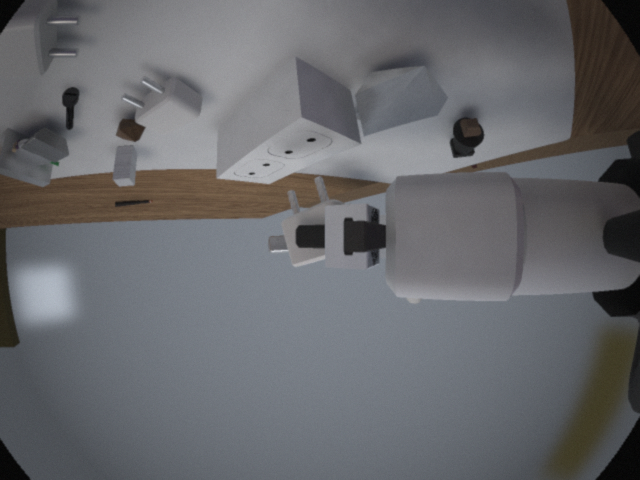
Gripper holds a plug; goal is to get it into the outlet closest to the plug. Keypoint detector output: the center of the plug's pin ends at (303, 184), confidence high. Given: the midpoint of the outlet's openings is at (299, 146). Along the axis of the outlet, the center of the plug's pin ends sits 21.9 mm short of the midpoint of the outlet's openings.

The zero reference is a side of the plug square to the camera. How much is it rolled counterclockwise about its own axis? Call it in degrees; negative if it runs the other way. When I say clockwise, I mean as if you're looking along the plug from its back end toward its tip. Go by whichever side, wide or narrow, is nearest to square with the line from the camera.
28
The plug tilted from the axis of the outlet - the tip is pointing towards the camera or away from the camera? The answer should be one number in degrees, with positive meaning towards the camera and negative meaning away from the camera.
-5
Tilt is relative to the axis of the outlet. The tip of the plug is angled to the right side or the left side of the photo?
It is angled to the left side.
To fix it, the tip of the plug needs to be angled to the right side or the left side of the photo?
It needs to be angled to the right side.
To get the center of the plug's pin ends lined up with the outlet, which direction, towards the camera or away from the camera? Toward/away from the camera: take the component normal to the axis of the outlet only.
towards
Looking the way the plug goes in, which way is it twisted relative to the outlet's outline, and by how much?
Clockwise, 14°
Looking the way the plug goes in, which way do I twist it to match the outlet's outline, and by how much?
Counterclockwise, 14°
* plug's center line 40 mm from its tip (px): (323, 253)
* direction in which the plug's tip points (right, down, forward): [-0.27, -0.96, 0.12]
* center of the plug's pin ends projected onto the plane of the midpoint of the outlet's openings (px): (300, 149)
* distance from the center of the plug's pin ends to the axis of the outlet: 4.6 mm
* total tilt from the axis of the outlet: 11 degrees
